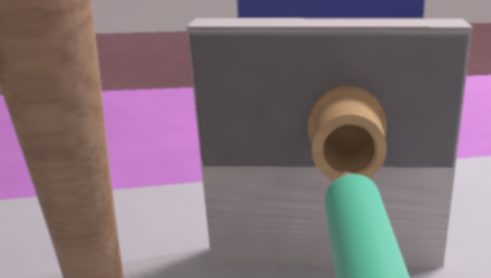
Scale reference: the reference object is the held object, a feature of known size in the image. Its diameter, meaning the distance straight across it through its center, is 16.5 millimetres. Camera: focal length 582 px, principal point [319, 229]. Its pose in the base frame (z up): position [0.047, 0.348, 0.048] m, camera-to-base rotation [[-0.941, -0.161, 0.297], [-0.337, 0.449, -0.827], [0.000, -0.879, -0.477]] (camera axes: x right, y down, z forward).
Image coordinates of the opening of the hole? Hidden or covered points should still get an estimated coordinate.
[349, 150]
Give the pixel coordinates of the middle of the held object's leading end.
[345, 173]
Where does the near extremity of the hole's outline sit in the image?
[347, 125]
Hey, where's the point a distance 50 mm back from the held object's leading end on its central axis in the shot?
[364, 249]
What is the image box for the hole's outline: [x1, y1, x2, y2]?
[323, 125, 375, 174]
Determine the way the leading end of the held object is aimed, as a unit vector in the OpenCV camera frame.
[-0.06, -0.47, 0.88]
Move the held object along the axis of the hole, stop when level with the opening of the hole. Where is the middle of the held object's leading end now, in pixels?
[345, 171]
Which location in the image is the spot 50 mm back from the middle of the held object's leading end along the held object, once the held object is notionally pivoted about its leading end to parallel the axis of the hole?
[350, 250]
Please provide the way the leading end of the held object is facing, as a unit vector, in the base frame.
[0.39, -0.92, -0.01]
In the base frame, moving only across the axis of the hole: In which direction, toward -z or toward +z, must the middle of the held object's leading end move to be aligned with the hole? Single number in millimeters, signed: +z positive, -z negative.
+7.3
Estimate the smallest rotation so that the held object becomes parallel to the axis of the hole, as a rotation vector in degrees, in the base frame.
[0, 0, -4]
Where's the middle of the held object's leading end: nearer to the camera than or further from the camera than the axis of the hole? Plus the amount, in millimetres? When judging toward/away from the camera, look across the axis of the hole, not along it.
further, 7.1 mm
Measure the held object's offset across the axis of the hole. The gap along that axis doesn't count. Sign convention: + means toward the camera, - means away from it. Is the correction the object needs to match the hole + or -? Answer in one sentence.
The correction is +.
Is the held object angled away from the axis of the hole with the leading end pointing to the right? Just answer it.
no
